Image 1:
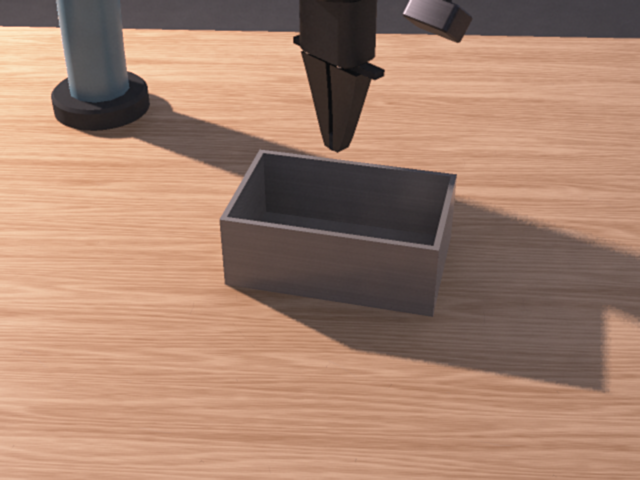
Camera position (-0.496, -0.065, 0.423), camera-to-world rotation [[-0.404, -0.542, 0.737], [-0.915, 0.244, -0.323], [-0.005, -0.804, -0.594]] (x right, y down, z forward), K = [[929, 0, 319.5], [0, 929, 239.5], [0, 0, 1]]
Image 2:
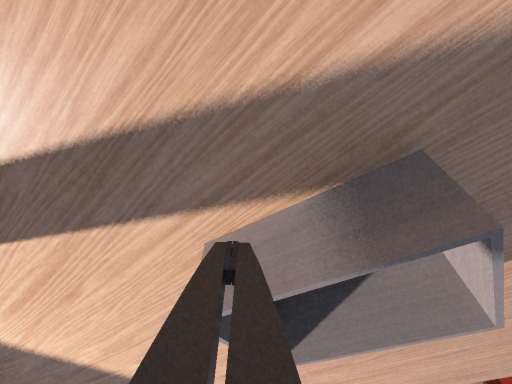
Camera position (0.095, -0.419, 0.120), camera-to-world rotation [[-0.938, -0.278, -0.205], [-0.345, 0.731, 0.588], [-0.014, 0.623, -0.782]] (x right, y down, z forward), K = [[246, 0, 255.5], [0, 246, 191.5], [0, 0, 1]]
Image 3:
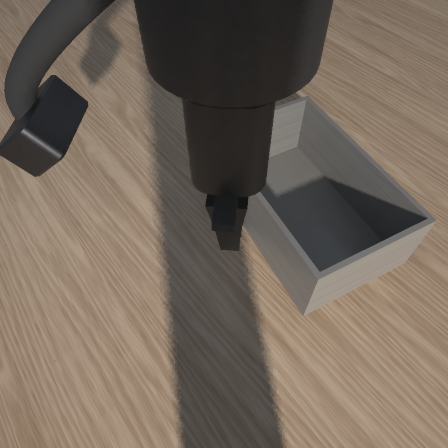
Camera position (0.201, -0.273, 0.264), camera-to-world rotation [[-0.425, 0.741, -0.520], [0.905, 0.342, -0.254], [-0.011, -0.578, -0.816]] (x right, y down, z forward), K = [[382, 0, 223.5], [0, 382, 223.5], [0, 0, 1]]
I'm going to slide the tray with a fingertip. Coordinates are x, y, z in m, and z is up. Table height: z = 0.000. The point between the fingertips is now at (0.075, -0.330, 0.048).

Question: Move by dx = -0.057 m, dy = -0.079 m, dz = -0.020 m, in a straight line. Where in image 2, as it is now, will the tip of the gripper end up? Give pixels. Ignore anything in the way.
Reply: (443, 116)

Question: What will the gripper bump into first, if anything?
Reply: Nothing
